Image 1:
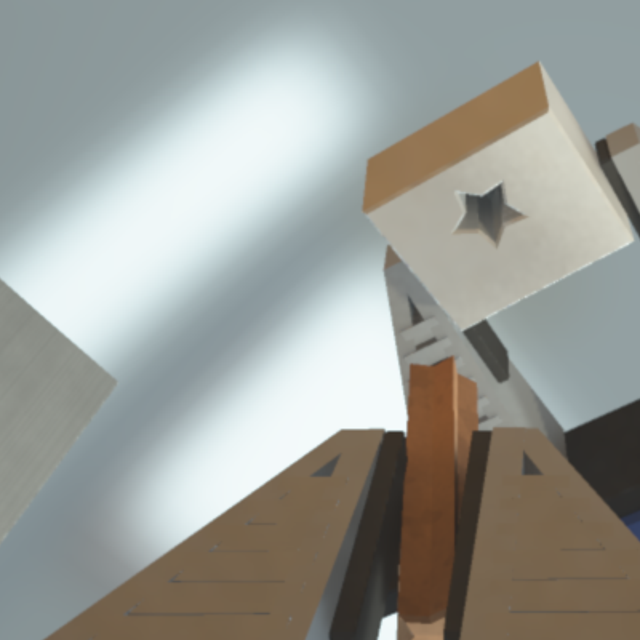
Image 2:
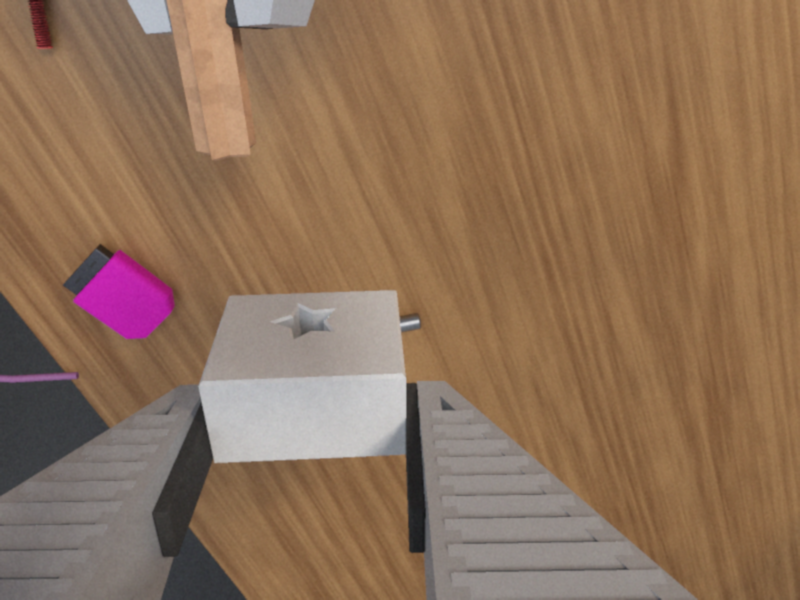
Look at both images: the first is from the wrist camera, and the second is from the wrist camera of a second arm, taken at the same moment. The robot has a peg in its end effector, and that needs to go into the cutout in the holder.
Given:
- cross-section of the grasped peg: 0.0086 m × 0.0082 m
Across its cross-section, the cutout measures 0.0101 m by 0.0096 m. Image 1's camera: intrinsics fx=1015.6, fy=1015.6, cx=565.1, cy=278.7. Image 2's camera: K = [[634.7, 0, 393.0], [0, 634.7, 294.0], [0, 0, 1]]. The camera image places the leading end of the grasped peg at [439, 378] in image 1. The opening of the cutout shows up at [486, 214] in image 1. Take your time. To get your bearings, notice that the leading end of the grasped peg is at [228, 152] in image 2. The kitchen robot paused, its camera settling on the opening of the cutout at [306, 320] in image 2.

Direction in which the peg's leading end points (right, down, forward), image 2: [0.03, 0.86, 0.51]
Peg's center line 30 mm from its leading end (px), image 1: [436, 582]
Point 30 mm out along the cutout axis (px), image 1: [498, 345]
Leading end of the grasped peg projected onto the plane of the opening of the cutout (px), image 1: [438, 245]
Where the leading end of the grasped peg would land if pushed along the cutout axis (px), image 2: [253, 324]
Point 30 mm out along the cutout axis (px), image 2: [289, 147]
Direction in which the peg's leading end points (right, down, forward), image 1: [-0.09, -0.59, 0.80]
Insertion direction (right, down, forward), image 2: [0.01, 0.86, 0.51]
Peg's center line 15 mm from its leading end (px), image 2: [209, 42]

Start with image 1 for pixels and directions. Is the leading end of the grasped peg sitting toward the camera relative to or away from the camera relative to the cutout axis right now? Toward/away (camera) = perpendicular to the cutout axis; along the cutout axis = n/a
Away
